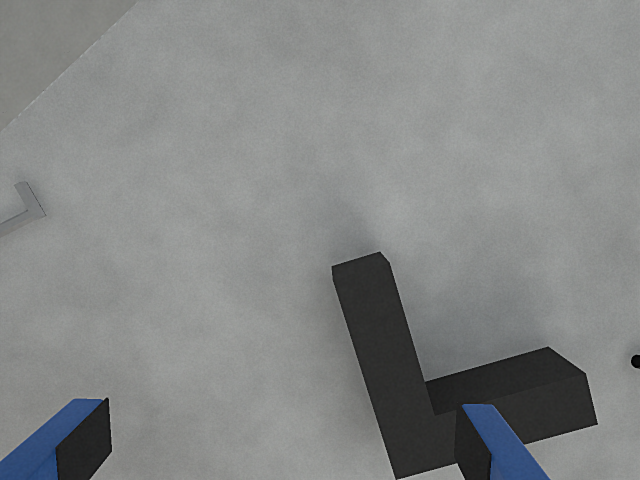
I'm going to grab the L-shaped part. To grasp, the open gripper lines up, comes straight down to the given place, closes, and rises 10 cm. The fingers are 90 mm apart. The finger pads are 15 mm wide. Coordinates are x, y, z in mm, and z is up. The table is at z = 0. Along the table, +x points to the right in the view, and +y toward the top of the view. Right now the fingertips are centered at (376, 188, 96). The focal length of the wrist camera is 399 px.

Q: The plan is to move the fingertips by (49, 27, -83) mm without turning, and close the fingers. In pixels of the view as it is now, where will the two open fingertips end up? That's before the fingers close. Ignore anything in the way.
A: (307, 262) and (505, 264)

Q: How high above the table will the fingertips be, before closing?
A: 13 mm

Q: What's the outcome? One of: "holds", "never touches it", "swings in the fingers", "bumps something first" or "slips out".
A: holds
